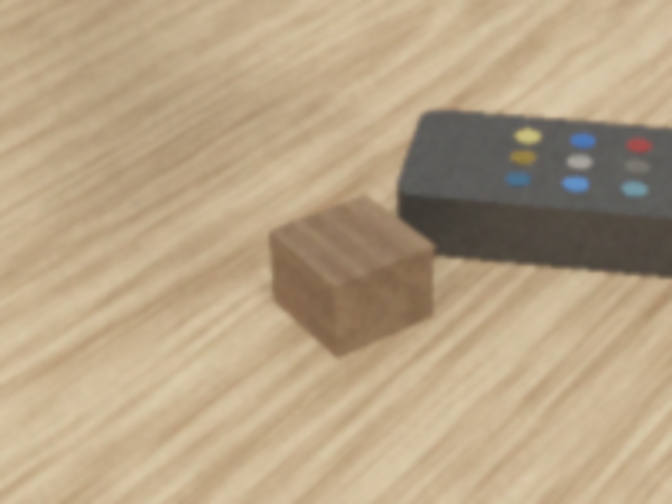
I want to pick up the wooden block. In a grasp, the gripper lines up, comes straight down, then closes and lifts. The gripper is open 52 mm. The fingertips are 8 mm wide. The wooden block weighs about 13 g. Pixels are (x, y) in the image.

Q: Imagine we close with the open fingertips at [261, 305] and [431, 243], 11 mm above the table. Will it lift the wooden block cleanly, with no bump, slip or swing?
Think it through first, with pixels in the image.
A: Way in: clear.
The fingers overlap it by 11 mm from their tips.
Width at the pads: 30 mm
Once gripped, the pads press on it head-on.
Weight: about 13 g
Center of mass: [352, 274], 1 mm horizontally from the middle of where it's gripped
The pads can hold that.
Answer: Yes
